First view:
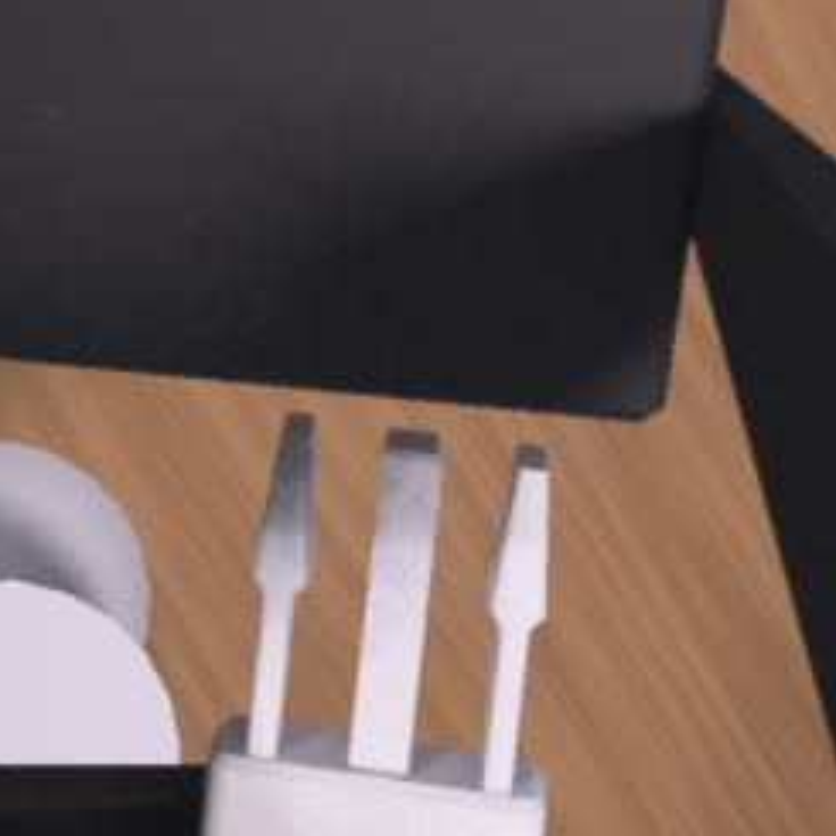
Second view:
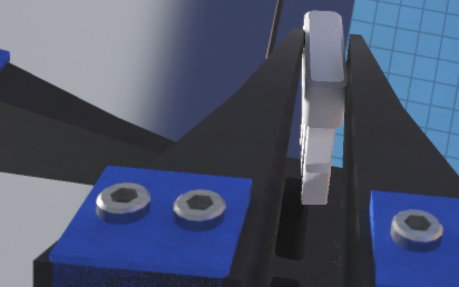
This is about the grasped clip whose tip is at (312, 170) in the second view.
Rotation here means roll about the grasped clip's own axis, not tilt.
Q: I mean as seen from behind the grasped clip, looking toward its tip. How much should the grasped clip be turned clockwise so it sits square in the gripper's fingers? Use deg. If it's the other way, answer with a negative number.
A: +5.7

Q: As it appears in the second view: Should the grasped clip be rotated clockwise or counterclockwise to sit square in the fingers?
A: clockwise

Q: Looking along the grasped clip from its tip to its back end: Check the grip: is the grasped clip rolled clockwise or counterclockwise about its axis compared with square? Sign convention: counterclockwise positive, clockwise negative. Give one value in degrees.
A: -5.7
